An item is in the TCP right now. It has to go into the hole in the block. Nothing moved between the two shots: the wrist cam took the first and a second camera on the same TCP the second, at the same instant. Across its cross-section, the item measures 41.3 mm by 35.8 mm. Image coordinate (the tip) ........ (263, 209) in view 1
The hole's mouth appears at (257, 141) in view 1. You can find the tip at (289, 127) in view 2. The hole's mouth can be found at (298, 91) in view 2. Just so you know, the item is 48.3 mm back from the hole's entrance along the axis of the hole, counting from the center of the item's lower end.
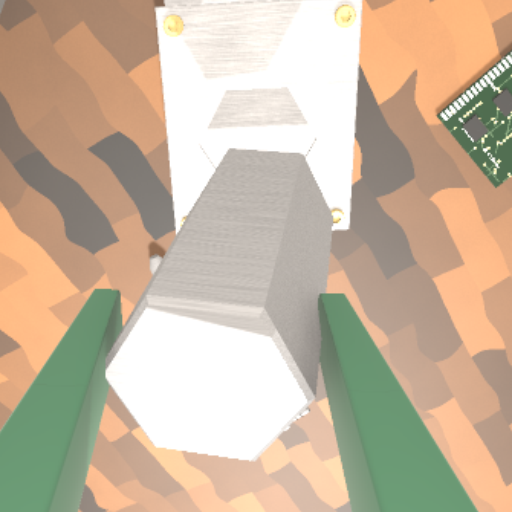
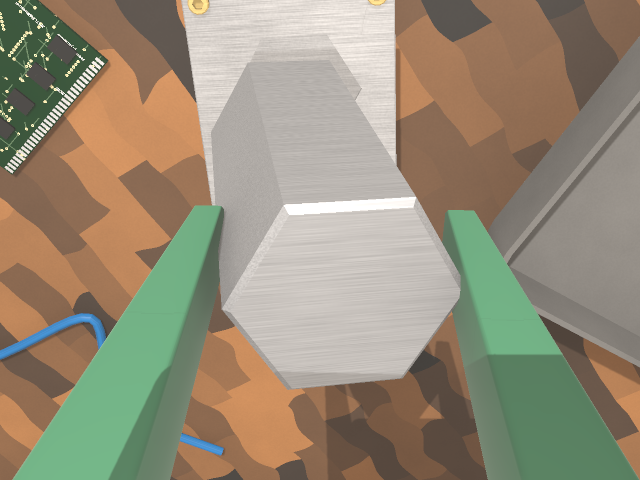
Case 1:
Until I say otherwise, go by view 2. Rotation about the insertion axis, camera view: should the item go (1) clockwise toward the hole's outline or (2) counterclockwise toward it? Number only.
2

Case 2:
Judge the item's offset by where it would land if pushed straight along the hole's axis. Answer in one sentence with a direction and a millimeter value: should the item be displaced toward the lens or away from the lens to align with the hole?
It should be displaced 6 mm away from the lens.

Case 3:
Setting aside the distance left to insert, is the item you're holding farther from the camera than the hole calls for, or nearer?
Nearer
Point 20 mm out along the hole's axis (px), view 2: (294, 112)
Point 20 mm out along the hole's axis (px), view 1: (260, 159)
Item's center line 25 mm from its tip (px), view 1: (250, 245)

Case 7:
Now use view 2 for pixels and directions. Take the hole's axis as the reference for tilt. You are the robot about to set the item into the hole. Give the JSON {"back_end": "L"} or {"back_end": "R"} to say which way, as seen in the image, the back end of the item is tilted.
{"back_end": "R"}
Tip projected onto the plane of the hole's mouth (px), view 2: (298, 73)
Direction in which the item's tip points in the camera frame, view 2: [-0.16, -0.47, 0.87]

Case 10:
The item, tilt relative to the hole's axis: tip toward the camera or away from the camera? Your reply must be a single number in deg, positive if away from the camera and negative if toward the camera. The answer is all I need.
3

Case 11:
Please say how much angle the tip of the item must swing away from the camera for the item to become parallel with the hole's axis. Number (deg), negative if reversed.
-3
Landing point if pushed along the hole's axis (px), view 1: (256, 158)
